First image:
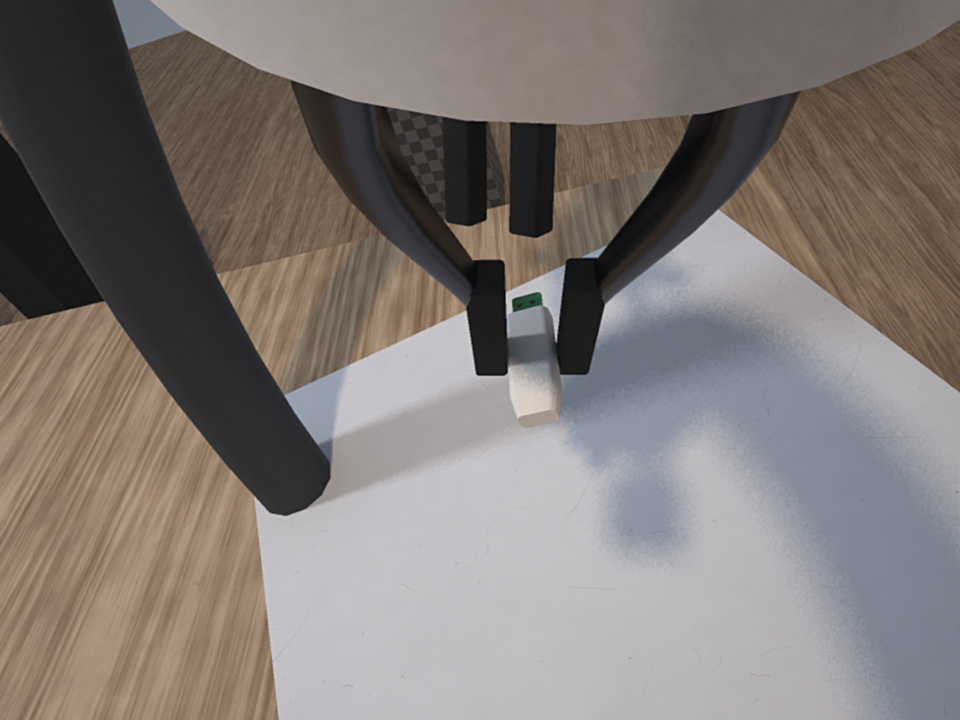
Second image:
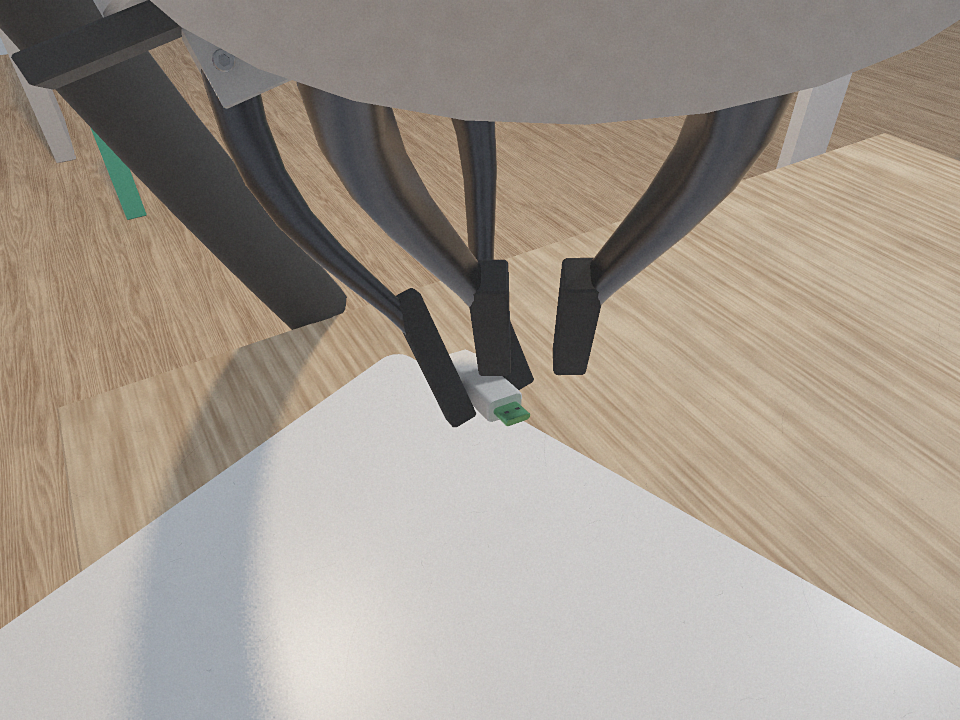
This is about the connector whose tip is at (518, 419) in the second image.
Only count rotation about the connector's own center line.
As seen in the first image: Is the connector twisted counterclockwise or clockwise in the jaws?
counterclockwise
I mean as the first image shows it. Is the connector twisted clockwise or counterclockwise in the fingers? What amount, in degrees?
counterclockwise, 18°
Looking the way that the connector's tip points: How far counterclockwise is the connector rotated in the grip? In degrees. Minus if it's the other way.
18
